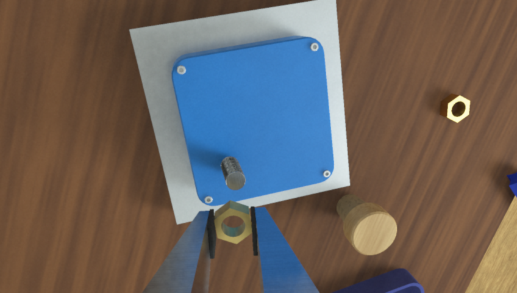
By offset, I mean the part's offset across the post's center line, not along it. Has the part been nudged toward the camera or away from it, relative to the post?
Away from it
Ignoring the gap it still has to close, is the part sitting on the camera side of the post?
No
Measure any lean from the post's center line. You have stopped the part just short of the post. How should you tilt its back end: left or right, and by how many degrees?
Right, 8°
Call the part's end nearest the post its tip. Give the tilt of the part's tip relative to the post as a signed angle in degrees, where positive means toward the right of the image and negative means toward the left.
+8°
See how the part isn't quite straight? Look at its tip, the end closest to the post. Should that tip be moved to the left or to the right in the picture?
Left
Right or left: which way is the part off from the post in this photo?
It's off to the left.
